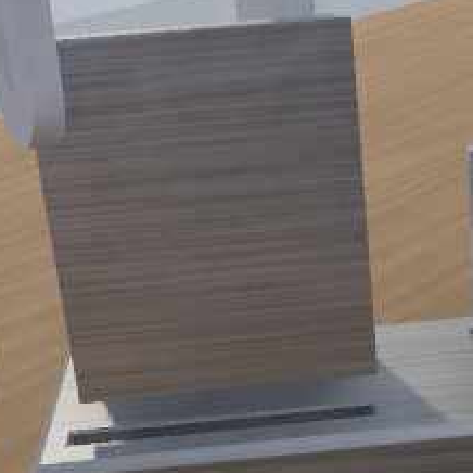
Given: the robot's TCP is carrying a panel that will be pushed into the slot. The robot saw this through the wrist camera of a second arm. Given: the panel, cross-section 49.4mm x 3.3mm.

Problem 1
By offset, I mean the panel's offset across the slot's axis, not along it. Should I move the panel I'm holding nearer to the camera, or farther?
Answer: I should move it nearer.
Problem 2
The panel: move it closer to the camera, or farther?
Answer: Closer
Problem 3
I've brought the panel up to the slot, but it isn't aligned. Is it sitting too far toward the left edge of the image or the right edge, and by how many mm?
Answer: The right edge, 2.0 mm
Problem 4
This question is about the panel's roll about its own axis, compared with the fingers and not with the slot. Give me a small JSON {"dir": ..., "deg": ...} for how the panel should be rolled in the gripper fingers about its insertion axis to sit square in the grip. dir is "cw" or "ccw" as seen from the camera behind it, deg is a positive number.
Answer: {"dir": "ccw", "deg": 27}
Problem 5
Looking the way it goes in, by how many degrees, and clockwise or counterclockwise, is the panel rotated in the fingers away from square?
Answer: It's rotated 27° clockwise away from square.
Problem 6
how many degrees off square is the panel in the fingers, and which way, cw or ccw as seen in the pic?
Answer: 27° cw
